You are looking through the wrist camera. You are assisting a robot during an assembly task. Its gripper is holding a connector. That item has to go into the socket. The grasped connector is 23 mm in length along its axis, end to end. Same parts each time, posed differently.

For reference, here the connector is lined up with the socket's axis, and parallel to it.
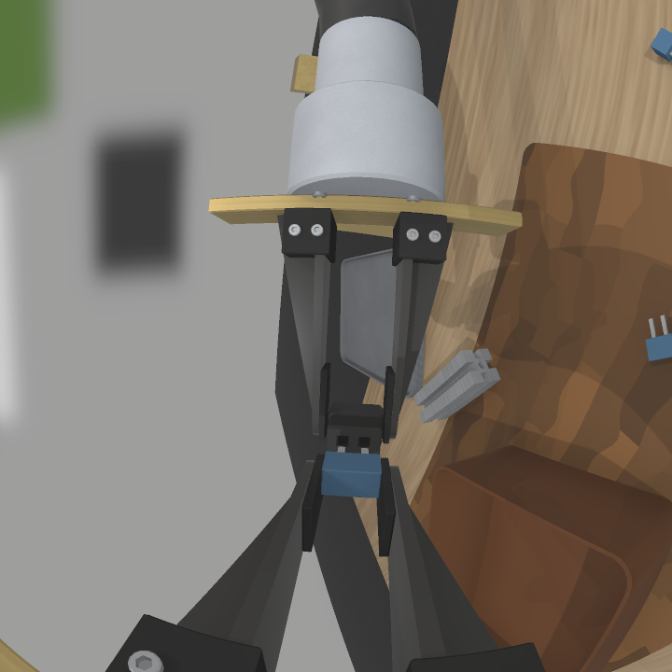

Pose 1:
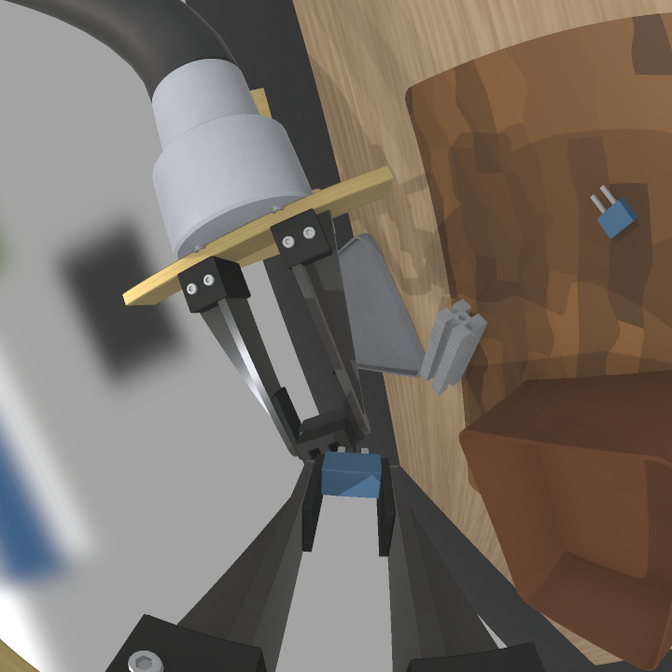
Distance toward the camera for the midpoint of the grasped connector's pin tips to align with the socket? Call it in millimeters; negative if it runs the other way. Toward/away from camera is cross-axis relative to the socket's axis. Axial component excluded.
-5
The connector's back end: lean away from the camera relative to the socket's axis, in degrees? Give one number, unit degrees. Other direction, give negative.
0
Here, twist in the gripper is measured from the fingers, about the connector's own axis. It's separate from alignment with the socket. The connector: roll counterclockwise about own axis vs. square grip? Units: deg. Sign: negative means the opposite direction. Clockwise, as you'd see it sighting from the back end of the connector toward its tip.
0
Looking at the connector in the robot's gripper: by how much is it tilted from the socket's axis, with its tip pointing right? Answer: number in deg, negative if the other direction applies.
0
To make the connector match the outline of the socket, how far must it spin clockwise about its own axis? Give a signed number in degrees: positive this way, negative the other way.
-25
